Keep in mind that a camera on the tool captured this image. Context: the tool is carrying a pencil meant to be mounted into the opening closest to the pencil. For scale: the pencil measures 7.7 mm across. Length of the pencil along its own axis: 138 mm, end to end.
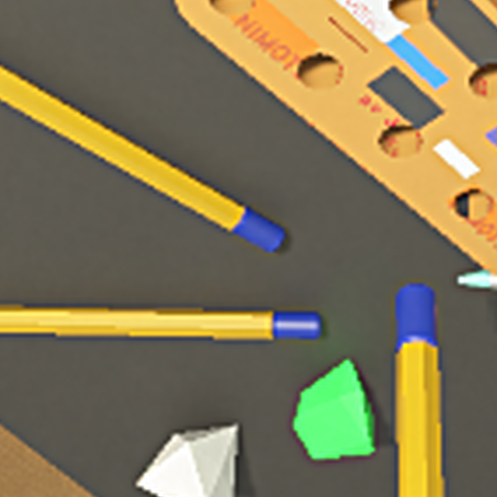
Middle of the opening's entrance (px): (400, 141)
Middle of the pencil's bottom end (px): (416, 292)
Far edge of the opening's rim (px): (400, 157)
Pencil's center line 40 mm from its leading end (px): (420, 476)
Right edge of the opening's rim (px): (422, 141)
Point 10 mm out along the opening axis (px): (400, 172)
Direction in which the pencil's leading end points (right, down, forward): [-0.02, -0.79, 0.61]
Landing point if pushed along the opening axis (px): (415, 147)
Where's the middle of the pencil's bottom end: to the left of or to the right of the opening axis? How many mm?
Right, 3 mm
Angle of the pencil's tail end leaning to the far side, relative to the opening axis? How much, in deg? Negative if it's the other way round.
5
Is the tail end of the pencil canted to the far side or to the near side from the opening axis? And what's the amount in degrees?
Far side, 5°
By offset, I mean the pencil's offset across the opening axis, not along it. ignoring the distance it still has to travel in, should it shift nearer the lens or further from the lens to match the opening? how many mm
nearer the lens, 2 mm
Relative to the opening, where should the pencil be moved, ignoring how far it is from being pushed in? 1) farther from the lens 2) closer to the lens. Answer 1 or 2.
2
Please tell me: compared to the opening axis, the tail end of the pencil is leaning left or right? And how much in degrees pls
Right, 1°
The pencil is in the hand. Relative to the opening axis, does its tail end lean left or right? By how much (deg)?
Right, 1°
